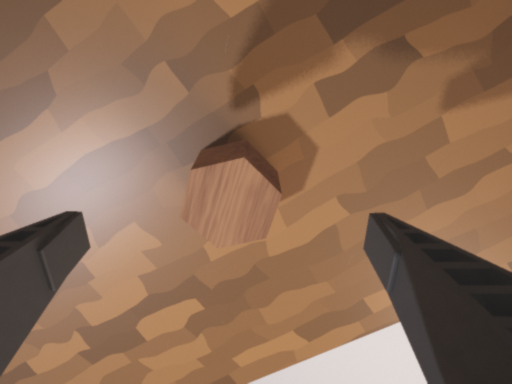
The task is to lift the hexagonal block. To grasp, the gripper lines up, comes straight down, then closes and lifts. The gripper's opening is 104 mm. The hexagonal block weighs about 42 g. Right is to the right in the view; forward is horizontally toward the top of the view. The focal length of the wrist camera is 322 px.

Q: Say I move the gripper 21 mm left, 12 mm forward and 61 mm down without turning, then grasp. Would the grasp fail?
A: Yes

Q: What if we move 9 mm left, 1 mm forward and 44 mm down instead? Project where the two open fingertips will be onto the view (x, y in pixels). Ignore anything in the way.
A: (111, 182) and (320, 184)

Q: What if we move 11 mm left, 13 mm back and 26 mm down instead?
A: (95, 224) and (319, 225)

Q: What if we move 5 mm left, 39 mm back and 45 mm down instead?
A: (131, 248) and (320, 249)

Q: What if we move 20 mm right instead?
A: (142, 229) and (420, 230)

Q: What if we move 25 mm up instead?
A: (47, 272) and (391, 273)

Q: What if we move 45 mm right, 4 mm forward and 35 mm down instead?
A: (217, 182) and (438, 184)

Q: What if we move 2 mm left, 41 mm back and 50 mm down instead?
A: (140, 246) and (324, 247)
